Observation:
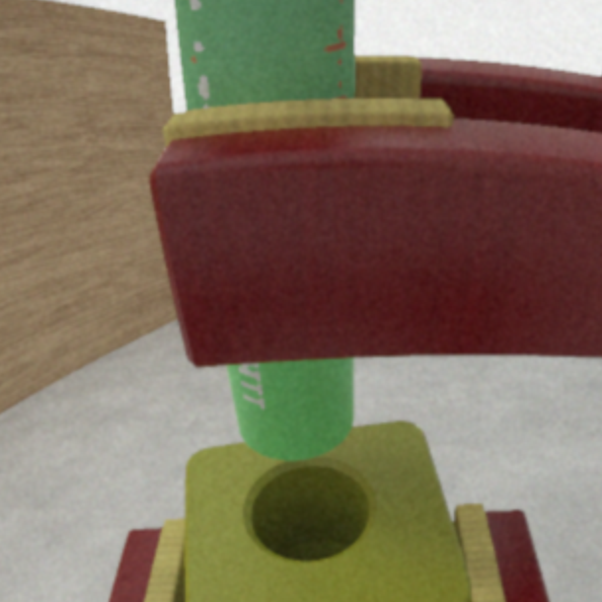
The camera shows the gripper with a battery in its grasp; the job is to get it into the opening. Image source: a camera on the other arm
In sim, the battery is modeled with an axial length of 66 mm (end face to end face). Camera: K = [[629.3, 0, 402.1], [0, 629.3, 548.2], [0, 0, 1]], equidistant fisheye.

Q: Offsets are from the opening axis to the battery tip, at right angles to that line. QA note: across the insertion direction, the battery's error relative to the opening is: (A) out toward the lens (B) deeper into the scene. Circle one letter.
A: B
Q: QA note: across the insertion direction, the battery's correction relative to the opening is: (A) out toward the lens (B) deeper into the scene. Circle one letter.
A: A
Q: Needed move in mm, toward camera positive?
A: 9.5 mm
